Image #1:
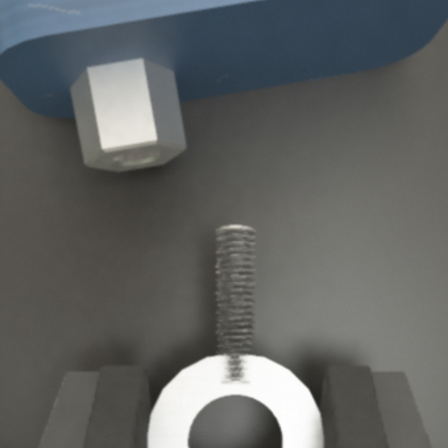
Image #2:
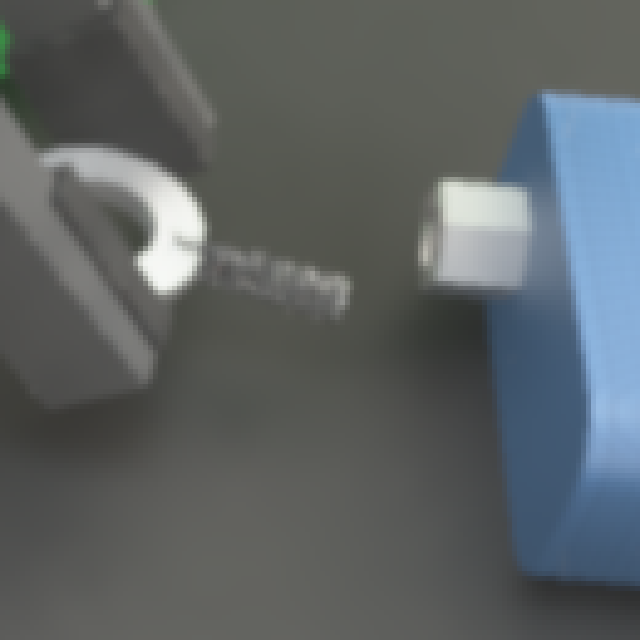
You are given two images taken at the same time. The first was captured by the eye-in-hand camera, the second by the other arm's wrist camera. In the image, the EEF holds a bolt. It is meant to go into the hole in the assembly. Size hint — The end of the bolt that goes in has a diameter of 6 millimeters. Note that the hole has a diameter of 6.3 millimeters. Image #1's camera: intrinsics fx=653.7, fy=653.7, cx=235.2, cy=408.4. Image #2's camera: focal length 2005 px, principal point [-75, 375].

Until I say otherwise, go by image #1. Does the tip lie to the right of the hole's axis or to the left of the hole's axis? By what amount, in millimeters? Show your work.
Tip at [235, 229], hole at [136, 158]
Gap along the axis ≈ 12.0 mm
Pushed straight in, it lands at [221, 144]
Its miss has a component of 87.0 px to the right
Scale that way ≈ 7.0 px/mm
Offset = 87.0 / 7.0 = 12.4 mm
=> 12.4 mm right
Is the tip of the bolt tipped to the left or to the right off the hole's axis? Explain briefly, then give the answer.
Tip at [235, 229]
30 mm back along its center line: [235, 435]
If it were straight, that would be at [267, 429]
The difference has a component of 33.4 px to the left
At about 6.67 px/mm, that's 33.4 / 6.67 = 5.0 mm
Its tail end leans asin(5.0 / 30) = 10° that way, so its tip points to the right
=> Right
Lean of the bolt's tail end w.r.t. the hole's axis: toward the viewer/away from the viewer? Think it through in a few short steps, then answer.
If it were straight, the bolt would be seen about 83° from end-on
It's seen about 77° from end-on
Its tail end leans 83 - 77 = 6° toward the viewer, so its tip points away from the viewer
=> Toward
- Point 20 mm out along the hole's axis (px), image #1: [161, 298]
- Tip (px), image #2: [339, 301]
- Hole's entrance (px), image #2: [430, 237]
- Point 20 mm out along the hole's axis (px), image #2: [273, 222]
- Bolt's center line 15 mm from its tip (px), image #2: [222, 266]
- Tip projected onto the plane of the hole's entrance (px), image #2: [436, 310]
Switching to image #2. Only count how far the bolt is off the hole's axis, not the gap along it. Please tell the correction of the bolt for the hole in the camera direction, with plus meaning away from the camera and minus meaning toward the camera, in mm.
+8.5 mm
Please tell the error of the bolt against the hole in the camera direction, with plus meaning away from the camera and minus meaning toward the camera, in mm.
-8.5 mm
